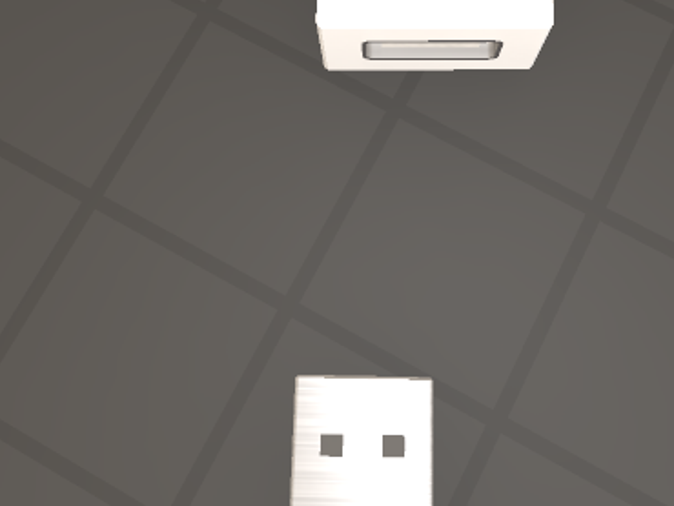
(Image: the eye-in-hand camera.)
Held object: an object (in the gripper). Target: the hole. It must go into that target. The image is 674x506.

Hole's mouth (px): (431, 50)
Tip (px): (364, 376)
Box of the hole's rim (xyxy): [366, 41, 499, 58]
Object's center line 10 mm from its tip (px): (361, 497)
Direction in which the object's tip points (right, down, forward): [0.02, -0.95, 0.31]
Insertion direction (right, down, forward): [0.00, -0.96, 0.28]
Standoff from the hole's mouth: 30.4 mm
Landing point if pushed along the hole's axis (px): (365, 51)
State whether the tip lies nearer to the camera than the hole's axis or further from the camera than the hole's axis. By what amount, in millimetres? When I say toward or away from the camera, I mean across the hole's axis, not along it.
0.3 mm further
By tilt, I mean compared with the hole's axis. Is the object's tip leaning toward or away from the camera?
It's leaning away from the camera.
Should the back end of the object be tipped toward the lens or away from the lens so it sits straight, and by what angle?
Away from the lens, 2°
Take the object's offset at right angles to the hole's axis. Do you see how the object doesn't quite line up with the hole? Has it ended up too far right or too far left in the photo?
It's ended up too far left.
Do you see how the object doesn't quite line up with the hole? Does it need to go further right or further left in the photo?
It needs to go further right.
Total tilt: 2°
